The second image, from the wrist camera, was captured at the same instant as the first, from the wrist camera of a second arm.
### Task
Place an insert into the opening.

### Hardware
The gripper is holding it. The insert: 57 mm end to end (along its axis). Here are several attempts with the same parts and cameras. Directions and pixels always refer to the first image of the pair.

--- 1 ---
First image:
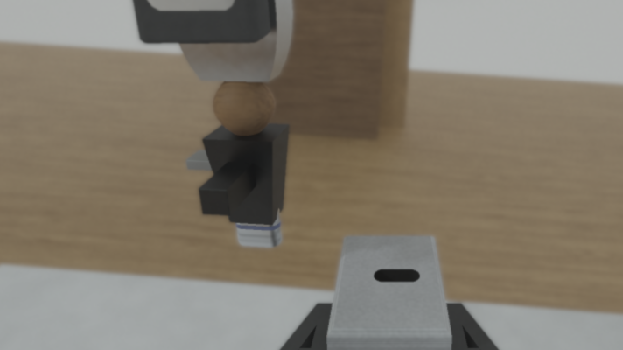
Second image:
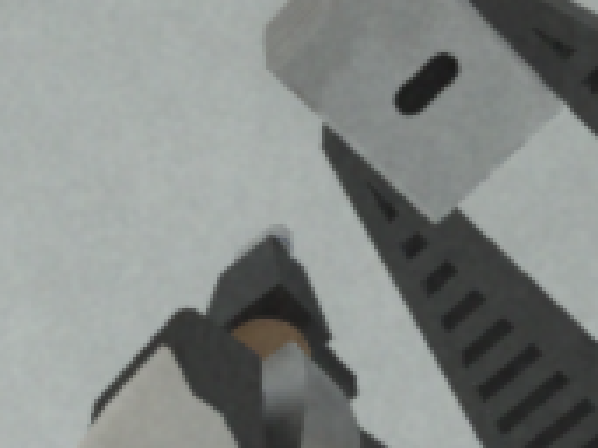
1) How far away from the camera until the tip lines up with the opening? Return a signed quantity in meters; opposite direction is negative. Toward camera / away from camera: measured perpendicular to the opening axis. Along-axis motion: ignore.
-0.0060
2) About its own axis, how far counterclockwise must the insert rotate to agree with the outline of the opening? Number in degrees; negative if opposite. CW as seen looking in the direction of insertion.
6
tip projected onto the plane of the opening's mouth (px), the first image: [263, 269]

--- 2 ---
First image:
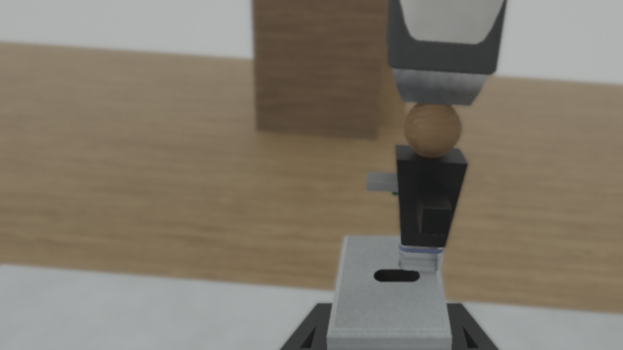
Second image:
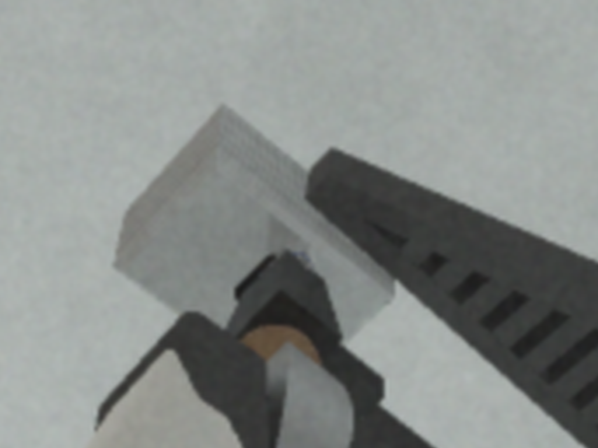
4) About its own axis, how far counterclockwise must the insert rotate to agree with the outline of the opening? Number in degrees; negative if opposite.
-1
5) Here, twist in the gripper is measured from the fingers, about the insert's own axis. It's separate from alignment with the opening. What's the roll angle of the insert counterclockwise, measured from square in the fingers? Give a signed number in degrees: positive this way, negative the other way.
0
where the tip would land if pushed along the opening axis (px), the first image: [419, 275]

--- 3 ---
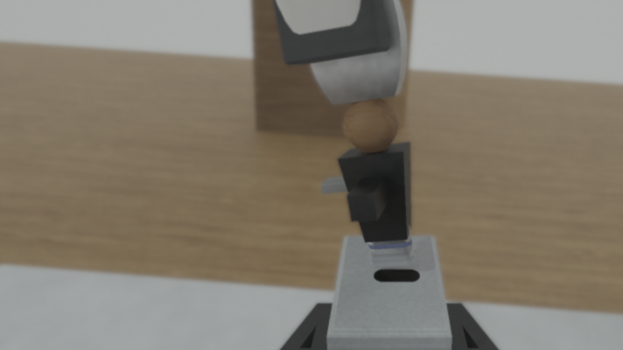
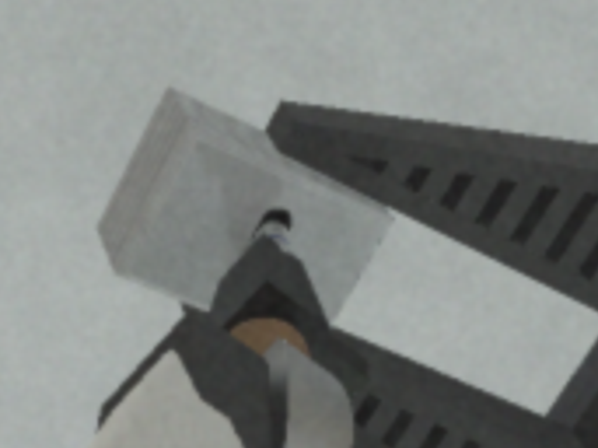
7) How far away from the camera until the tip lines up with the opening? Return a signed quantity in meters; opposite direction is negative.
-0.0011
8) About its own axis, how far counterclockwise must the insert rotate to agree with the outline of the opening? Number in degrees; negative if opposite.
10
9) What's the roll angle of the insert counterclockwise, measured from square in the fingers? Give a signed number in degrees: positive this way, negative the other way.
0
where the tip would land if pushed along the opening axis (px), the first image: [393, 271]
